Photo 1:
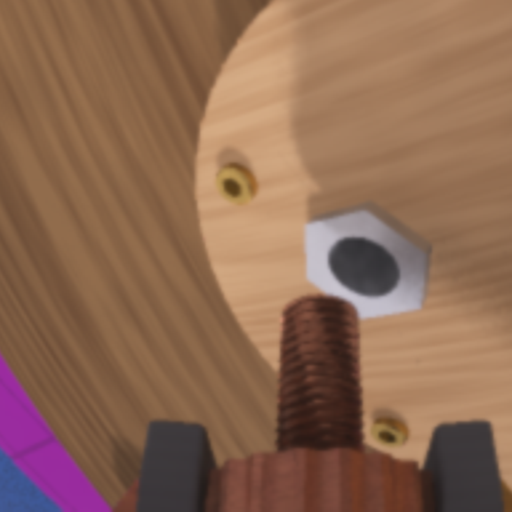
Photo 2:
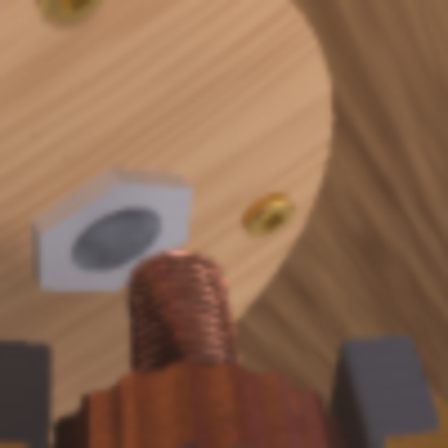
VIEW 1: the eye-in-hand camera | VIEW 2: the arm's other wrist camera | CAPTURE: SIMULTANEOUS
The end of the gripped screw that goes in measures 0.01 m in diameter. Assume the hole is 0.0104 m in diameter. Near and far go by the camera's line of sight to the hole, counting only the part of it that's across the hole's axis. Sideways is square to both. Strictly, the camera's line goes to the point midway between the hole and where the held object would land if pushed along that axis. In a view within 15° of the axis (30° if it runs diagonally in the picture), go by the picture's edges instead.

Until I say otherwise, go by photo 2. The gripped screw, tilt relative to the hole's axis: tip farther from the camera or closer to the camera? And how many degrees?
farther, 22°
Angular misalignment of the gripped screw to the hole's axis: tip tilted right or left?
right
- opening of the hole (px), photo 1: (363, 267)
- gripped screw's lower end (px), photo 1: (320, 313)
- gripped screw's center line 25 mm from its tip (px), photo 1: (320, 489)
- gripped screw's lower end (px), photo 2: (177, 282)
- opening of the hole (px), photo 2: (116, 240)
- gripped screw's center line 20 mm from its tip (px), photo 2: (190, 417)
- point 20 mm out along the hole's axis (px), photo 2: (210, 376)
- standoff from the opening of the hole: 9.0 mm
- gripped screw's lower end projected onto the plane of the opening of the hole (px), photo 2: (136, 223)
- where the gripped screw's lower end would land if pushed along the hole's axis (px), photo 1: (348, 274)
